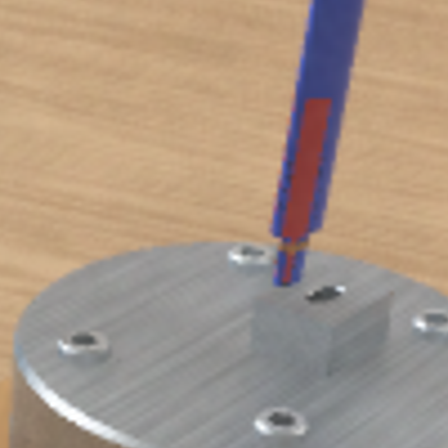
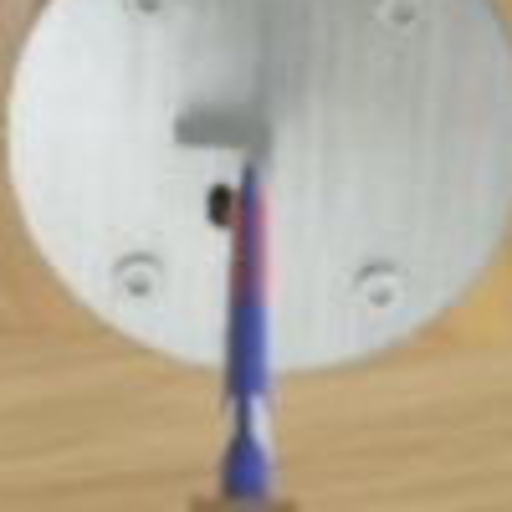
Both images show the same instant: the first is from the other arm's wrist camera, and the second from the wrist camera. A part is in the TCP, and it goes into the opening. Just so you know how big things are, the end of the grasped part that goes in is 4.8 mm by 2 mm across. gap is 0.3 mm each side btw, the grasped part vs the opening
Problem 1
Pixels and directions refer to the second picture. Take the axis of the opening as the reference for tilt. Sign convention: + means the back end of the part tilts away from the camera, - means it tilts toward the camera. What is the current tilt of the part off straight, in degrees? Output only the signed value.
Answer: +8
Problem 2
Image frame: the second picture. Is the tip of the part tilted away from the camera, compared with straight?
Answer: No
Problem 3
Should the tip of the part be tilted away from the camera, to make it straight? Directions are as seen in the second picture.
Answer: Yes
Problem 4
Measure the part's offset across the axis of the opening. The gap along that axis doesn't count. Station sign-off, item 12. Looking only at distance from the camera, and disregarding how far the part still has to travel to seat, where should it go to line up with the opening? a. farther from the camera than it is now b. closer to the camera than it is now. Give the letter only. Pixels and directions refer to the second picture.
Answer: a
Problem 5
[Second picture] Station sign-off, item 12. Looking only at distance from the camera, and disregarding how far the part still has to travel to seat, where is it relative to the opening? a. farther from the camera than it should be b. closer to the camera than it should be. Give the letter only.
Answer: b
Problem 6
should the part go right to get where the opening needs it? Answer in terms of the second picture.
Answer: no
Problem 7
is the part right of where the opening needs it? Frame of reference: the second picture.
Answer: yes
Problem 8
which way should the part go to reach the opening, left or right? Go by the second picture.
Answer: left
